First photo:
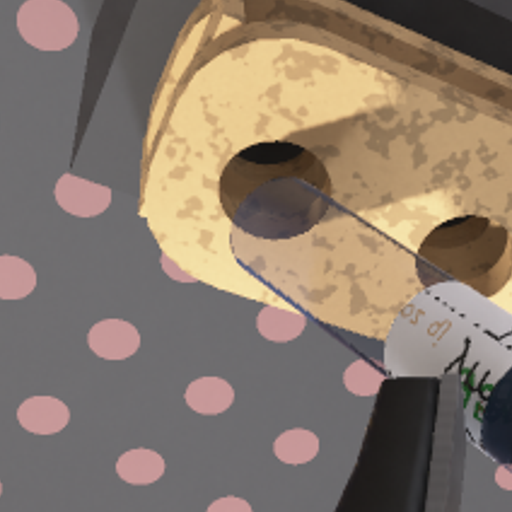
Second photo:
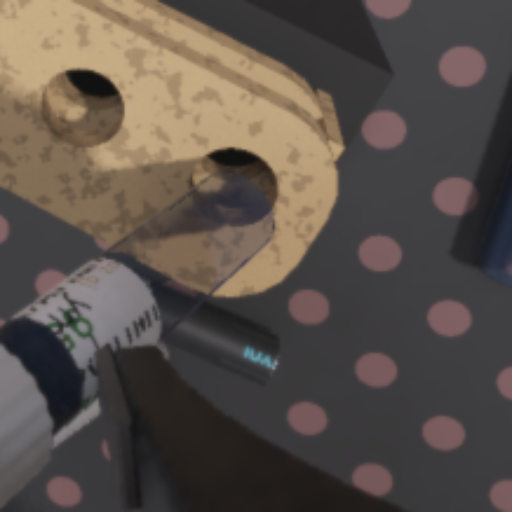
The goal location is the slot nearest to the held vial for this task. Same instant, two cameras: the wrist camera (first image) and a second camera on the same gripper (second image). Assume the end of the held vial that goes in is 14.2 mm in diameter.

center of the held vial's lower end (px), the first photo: (274, 225)
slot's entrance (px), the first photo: (275, 191)
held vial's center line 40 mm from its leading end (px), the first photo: (461, 356)
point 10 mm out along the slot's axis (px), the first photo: (279, 225)
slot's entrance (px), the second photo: (233, 187)
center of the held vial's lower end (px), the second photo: (237, 209)
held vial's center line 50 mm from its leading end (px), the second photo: (51, 360)
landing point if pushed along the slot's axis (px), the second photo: (237, 185)
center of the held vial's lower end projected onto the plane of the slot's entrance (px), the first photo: (271, 194)
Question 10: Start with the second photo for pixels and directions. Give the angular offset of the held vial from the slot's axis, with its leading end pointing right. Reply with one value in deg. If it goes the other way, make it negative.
28.2
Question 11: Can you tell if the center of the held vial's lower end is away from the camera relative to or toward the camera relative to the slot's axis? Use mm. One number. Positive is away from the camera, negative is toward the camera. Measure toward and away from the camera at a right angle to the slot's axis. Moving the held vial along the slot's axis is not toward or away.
-0.4
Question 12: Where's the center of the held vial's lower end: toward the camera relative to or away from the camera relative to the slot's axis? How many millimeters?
toward, 0.4 mm
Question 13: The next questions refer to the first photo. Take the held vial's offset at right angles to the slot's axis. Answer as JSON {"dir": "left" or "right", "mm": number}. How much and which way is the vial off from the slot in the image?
{"dir": "left", "mm": 0.6}
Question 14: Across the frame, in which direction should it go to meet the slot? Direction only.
right
